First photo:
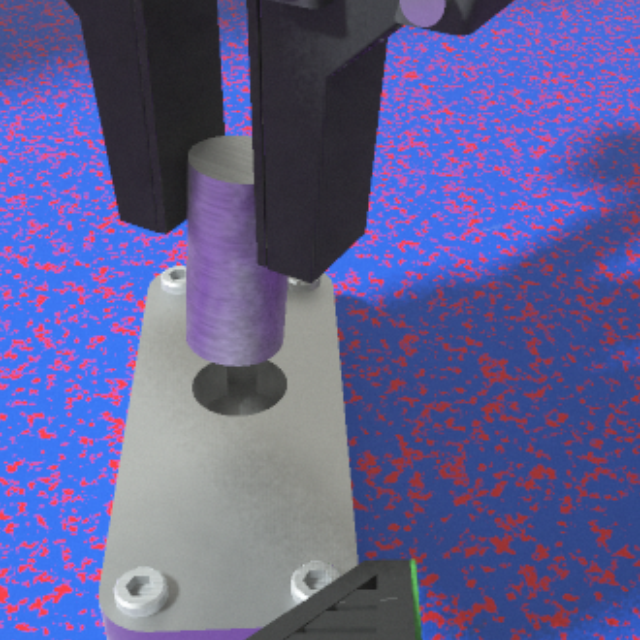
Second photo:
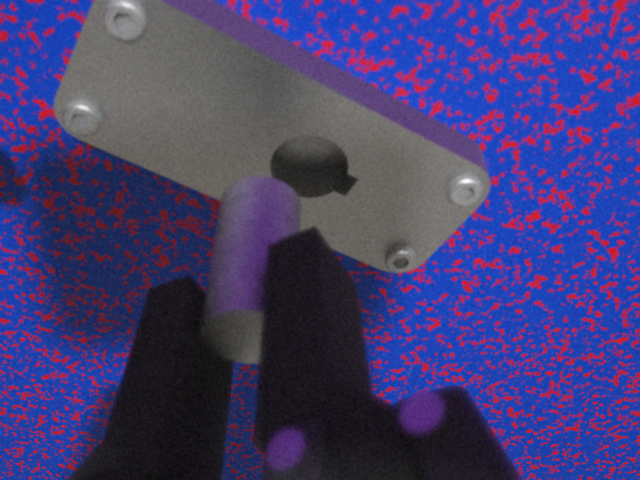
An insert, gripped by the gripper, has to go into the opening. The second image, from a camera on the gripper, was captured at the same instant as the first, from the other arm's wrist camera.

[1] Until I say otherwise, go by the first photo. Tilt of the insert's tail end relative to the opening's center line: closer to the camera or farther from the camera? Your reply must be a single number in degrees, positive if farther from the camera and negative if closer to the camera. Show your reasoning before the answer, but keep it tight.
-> If it were straight, the insert would be seen about 53° from end-on
It's seen about 54° from end-on
Its tail end leans 54 - 53 = 1° farther from the camera, so its tip points closer to the camera
=> 1
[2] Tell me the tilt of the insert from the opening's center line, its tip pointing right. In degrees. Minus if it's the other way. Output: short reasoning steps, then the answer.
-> Tip at (234, 336)
20 mm back along its center line: (240, 210)
If it were straight, that would be at (227, 212)
The difference has a component of 13.5 px right
At about 7.83 px/mm, that's 13.5 / 7.83 = 1.7 mm
Its tail end leans asin(1.7 / 20) = 5° that way, so its tip points left
=> -5
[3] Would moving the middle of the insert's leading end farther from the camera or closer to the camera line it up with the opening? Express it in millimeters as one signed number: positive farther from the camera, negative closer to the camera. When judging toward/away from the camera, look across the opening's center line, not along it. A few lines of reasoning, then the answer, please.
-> The first photo: tip at (234, 336), opening at (239, 384)
The second photo: tip at (261, 205), opening at (309, 167)
Let g be the gap along the axis, d the offset away from the first photo's camera, and s the offset to the right in the first photo
s ≈ -0.3 mm
In the first photo it looks 6.8 mm out along the axis: 0.77 g + 0.64 d = 6.8
In the second photo it looks -8.1 mm across the axis (right is positive): 0.9 d - 0.44 s = -8.1
Solving: g = 16.4 mm, d = -9.1 mm
=> 9.1
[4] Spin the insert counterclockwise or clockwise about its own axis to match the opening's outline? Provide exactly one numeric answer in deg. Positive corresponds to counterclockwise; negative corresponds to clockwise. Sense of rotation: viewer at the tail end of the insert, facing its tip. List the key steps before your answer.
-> Across its tip, its midline runs from (195, 320) to (275, 353)
Matched to the opening, that would run from (186, 334) to (282, 339)
So it's rolled about 32° clockwise
=> 32
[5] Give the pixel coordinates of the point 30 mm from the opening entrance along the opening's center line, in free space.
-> (229, 219)
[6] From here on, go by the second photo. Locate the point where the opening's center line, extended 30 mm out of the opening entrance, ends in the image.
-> (307, 280)
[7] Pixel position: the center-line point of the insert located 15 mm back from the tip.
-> (254, 273)
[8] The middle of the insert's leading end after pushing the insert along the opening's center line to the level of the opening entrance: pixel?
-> (266, 148)
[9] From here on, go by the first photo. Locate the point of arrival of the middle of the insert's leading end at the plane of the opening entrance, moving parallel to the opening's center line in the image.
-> (240, 423)
